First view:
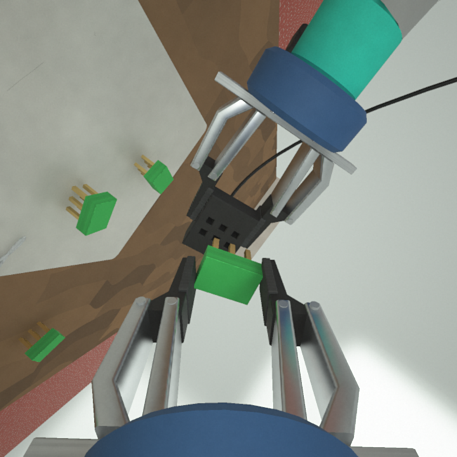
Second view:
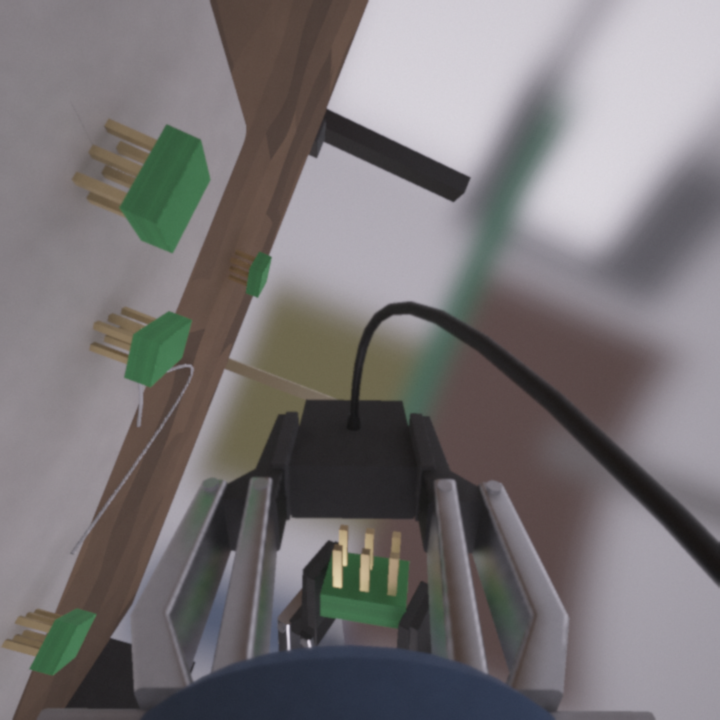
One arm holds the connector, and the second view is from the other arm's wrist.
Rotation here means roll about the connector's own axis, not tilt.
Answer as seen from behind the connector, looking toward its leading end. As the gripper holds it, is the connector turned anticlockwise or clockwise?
clockwise

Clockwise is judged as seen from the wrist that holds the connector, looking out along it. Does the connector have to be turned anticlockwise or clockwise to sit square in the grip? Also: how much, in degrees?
21° anticlockwise

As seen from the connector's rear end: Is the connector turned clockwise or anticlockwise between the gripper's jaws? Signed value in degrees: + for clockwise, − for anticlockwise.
21

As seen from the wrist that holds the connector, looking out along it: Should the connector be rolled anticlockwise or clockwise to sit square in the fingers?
anticlockwise
